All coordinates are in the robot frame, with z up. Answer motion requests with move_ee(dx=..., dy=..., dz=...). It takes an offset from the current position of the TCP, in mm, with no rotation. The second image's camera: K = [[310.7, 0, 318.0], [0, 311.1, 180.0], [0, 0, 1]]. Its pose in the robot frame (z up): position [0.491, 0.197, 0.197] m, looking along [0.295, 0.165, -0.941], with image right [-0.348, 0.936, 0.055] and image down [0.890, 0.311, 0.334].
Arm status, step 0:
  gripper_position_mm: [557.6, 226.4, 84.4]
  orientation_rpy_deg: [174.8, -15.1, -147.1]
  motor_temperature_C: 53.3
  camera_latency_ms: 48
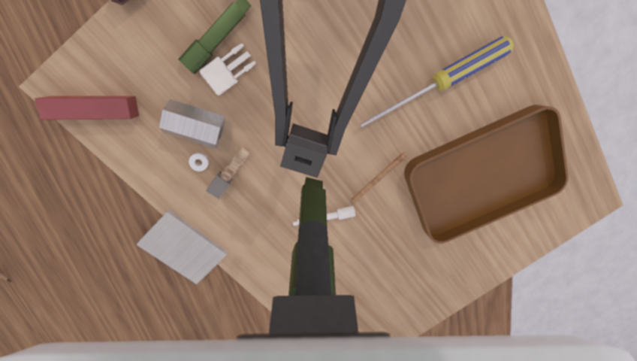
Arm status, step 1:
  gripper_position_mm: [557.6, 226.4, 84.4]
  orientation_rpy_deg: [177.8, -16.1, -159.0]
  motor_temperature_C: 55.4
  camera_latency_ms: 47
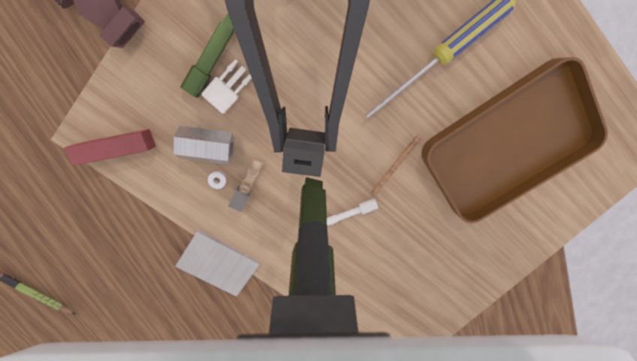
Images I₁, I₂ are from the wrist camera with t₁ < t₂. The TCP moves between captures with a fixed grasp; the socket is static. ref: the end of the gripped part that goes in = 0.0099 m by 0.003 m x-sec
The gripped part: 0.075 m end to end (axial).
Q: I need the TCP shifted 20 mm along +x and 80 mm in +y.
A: move_ee(dx=20.0, dy=80.0, dz=0.0)
